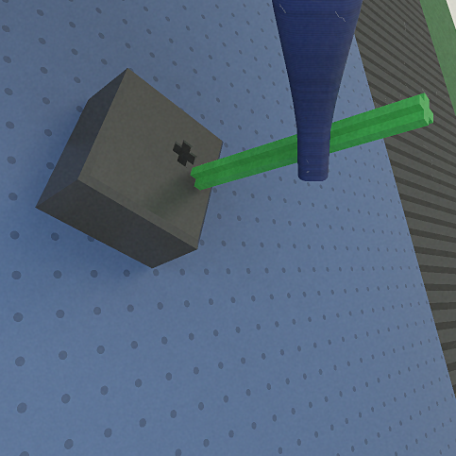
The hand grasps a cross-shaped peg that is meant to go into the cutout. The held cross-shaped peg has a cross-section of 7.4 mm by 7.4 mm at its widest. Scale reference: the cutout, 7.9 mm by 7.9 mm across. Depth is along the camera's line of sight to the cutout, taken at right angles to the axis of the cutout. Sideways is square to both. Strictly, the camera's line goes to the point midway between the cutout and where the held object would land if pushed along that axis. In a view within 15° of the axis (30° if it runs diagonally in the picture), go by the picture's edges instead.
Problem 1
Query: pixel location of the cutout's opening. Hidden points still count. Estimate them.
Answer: (185, 153)

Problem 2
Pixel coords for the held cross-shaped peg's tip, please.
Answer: (200, 177)

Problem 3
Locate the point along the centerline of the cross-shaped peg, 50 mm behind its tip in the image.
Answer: (340, 135)

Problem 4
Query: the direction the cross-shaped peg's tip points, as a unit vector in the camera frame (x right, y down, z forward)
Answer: [-0.81, 0.20, 0.55]

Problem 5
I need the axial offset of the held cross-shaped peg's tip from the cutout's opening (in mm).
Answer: 2 mm

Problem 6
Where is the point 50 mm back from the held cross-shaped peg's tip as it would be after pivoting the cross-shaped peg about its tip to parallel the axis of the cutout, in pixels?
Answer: (332, 106)

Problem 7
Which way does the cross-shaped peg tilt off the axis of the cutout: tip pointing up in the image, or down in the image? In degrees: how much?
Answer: Up, 8 degrees

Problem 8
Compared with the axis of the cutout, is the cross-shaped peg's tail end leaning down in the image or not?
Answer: Yes

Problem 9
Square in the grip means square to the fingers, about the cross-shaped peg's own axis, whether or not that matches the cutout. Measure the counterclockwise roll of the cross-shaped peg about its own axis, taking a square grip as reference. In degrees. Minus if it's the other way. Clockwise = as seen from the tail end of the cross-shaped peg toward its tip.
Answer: +2
